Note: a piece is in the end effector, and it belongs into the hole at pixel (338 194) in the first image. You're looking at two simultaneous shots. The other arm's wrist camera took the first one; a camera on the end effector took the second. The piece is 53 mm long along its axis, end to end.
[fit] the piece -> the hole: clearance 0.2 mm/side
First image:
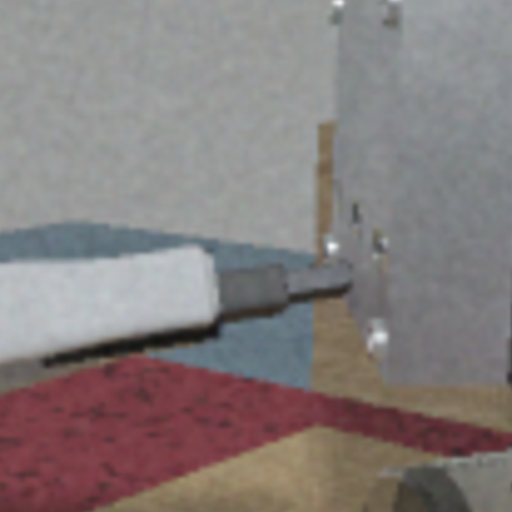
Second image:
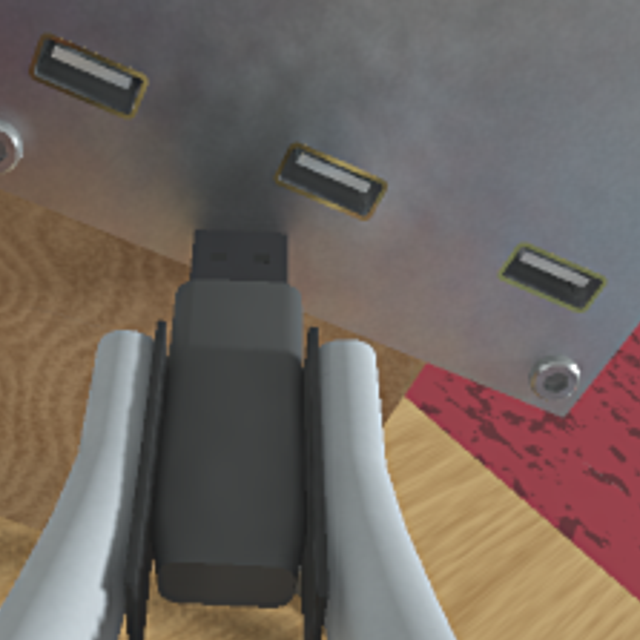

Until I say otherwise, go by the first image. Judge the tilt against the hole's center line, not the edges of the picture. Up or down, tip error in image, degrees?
Up 9°
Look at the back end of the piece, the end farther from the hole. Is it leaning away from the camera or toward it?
Toward it
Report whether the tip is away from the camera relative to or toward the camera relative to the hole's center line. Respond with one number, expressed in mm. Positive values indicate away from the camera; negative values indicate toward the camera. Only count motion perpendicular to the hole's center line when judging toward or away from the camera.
-23.1
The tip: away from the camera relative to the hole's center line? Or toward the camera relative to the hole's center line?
Toward
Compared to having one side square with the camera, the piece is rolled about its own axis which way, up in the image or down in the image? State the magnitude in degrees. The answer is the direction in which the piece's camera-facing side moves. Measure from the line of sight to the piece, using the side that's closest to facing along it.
Unclear from this view: probably between 26° up and 10° down. A closer look or another angle would help.
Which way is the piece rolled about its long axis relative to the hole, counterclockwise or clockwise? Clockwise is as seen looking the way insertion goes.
Counterclockwise
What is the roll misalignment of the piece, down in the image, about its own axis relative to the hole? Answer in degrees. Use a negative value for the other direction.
-22
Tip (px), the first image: (347, 278)
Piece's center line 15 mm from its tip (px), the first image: (267, 291)
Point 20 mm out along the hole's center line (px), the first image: (239, 193)
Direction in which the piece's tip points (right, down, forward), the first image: [0.98, -0.17, 0.07]
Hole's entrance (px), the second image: (88, 77)
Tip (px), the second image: (240, 244)
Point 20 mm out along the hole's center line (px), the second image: (61, 140)
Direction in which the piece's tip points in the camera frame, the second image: [0.06, -0.70, 0.71]
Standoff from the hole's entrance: 0.5 mm
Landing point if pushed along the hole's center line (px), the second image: (240, 243)
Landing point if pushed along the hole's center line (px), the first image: (350, 278)
